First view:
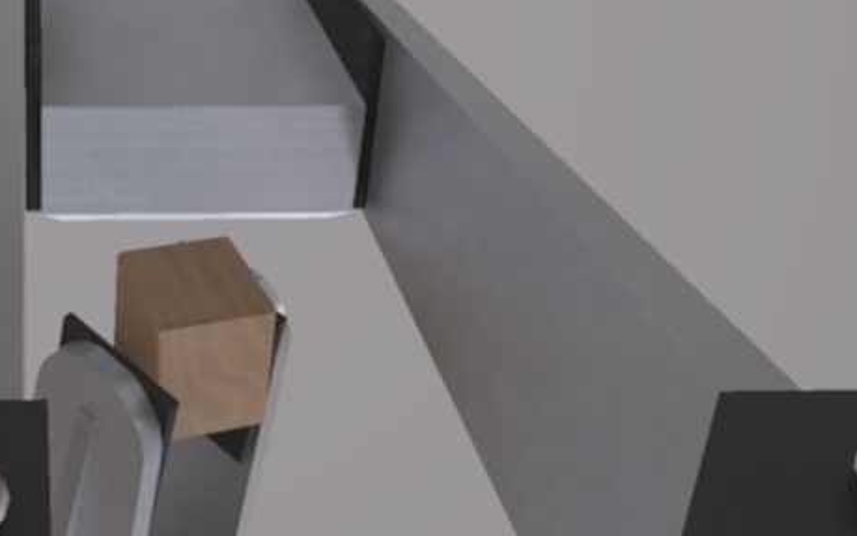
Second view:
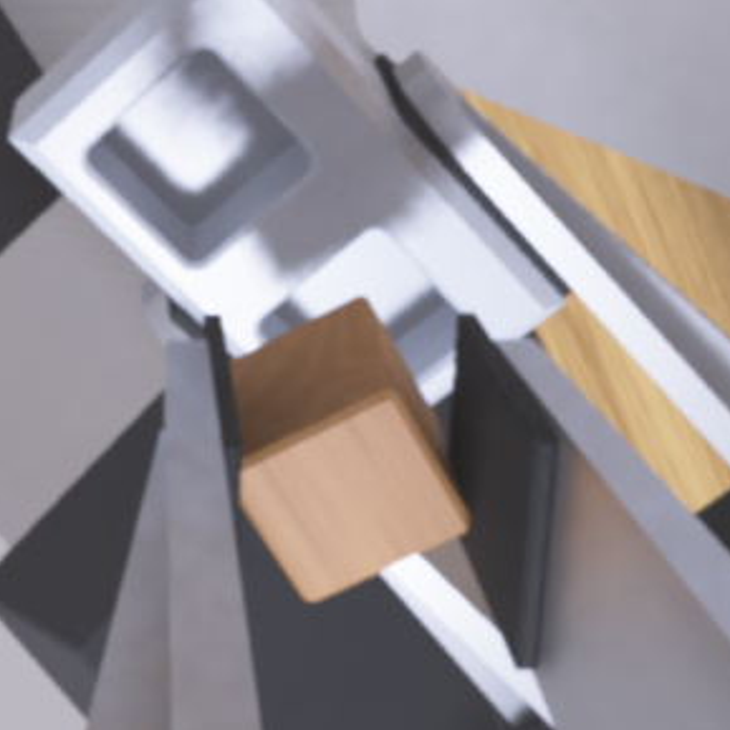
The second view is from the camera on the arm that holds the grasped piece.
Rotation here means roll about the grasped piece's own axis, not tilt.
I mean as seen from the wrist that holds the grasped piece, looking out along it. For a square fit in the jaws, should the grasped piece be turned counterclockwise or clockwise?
Clockwise

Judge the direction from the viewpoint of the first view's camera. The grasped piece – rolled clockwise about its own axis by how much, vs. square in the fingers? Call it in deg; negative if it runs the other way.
30

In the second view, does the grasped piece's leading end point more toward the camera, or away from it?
Away
